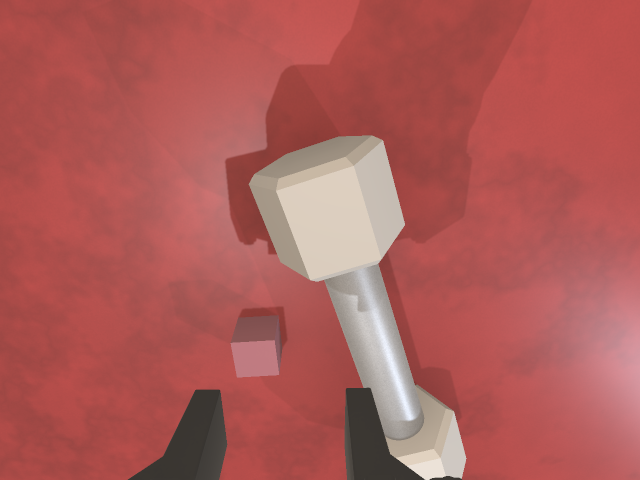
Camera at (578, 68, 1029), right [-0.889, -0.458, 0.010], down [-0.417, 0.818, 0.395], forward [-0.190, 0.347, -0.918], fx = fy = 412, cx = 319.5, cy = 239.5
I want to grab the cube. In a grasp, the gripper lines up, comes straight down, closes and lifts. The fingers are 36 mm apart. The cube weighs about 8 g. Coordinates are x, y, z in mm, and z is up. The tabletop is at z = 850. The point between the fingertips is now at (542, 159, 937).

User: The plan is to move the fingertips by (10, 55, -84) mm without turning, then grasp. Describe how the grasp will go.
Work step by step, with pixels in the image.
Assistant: Open fingertips: (200, 355) and (268, 355)
Their height above the table: 3 mm
Way in: a finger hits the cube at (264, 359).
Answer: A finger hits the cube on the way in.

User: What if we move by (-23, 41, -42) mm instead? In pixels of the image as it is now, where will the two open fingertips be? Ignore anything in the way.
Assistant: (257, 424) and (340, 423)

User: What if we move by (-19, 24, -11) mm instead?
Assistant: (254, 456) and (356, 455)

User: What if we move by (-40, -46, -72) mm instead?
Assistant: (383, 248) and (465, 248)

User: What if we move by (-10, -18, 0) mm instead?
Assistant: (279, 389) and (404, 387)

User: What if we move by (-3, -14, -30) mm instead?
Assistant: (262, 327) and (364, 326)

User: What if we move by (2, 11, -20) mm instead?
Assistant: (218, 390) and (320, 389)

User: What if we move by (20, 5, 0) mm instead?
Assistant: (155, 407) and (278, 406)
